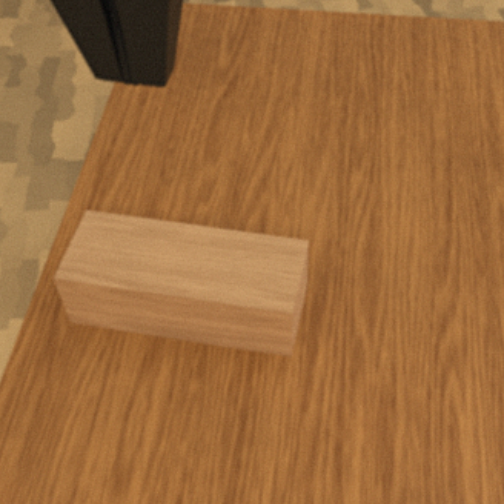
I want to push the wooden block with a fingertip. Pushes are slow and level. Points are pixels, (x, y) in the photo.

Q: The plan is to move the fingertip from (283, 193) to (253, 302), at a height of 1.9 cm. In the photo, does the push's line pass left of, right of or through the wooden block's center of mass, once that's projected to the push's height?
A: Right of it

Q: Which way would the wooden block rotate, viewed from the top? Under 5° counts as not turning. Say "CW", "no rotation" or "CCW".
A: CW
